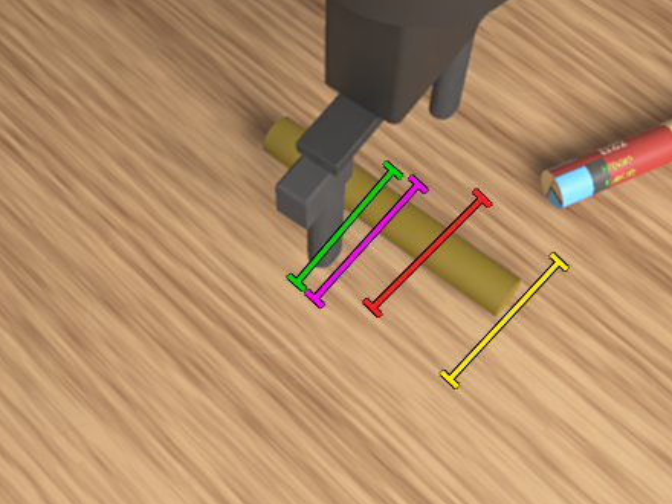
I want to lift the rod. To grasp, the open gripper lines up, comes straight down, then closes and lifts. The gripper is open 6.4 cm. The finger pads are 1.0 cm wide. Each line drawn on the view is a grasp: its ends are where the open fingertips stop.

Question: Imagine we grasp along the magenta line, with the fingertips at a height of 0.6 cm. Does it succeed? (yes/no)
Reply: yes
